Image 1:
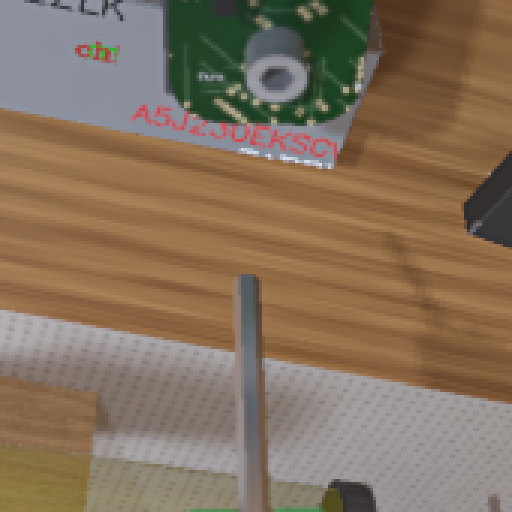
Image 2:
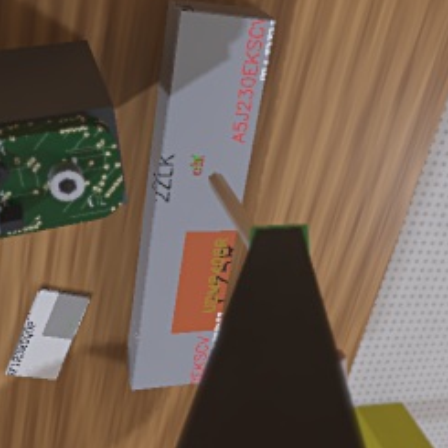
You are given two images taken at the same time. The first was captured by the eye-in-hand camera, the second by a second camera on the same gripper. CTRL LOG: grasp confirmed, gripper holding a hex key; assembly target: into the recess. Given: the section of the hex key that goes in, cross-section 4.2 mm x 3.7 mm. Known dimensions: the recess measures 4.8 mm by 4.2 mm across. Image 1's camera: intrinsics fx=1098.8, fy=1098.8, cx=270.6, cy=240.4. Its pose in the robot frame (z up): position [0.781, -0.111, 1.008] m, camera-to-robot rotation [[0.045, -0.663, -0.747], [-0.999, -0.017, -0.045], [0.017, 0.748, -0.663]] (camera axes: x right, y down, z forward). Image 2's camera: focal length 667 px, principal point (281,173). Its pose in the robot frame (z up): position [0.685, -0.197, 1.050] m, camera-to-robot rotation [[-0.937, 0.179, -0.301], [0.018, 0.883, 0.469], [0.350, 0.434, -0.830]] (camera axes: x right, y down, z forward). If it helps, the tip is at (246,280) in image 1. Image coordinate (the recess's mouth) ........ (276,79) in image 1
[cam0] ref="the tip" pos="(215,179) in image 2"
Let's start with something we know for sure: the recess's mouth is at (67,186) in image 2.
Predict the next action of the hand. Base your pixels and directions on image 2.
Roll the hex key 2° clockwise, as seen from its rear end. Move the hex key 34.8 mm to the left and 10.7 mm toward the viewer. Then guide it straight in.
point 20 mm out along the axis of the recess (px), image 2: (75,226)
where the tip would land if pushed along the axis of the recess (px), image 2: (210,170)
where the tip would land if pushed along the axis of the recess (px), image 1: (246,256)
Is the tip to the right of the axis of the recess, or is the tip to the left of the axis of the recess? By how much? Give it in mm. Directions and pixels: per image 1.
left, 4.8 mm
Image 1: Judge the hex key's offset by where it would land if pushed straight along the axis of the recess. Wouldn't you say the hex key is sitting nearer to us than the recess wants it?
No
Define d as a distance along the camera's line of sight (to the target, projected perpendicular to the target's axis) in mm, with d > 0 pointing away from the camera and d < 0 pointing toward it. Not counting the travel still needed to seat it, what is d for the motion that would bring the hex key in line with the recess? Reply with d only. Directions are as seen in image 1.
-36.1
